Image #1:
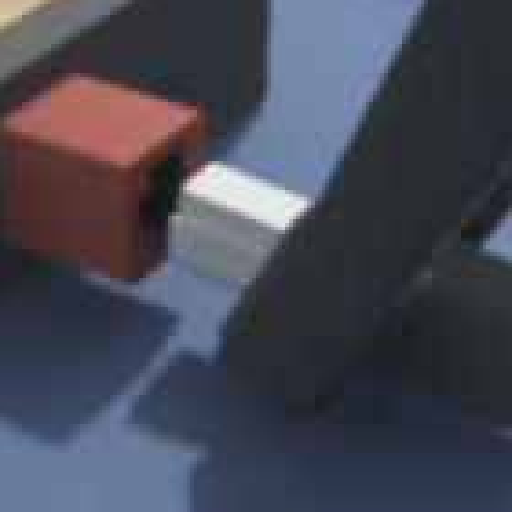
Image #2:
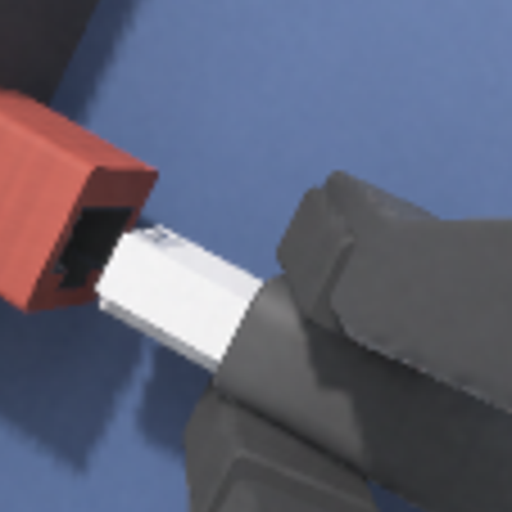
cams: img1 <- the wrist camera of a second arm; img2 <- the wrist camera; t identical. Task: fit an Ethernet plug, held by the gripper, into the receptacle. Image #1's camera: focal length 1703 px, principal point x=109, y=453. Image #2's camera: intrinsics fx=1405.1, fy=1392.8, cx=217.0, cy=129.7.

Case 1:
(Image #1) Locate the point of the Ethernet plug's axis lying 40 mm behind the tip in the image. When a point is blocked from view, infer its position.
x=491, y=340

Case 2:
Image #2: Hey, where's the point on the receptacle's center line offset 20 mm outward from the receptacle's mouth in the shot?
x=254, y=334

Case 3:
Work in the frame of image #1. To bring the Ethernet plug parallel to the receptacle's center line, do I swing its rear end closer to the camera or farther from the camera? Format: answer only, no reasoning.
closer

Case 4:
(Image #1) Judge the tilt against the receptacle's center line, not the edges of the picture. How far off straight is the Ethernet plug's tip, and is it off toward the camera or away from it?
3°, toward the camera

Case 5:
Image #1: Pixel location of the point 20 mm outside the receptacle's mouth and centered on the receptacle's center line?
x=307, y=247

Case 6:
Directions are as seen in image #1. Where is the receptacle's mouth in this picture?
x=166, y=200

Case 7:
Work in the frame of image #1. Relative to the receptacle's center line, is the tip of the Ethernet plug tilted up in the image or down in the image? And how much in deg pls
up, 4 degrees

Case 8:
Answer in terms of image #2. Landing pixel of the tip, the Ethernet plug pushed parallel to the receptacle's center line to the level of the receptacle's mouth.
x=97, y=238

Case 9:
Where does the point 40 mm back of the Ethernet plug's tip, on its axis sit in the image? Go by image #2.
x=476, y=450

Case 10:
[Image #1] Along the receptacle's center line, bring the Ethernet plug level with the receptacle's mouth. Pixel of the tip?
x=166, y=206

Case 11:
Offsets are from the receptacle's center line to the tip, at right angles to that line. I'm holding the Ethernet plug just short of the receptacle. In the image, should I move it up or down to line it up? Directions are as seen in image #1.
up

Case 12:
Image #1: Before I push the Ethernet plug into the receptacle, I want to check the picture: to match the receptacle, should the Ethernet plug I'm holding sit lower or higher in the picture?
higher

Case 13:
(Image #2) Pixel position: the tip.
x=128, y=257

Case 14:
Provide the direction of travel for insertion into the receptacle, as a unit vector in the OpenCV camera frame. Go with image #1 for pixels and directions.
[-0.81, -0.35, 0.48]

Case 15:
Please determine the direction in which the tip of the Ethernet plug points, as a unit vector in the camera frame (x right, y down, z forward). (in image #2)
[-0.86, -0.45, 0.26]

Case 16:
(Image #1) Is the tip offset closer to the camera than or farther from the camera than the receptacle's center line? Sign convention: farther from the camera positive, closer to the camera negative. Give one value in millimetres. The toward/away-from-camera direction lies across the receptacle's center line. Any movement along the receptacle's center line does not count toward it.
+0.4

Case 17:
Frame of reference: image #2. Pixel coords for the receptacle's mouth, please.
x=94, y=238

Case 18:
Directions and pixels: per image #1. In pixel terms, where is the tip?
x=193, y=215
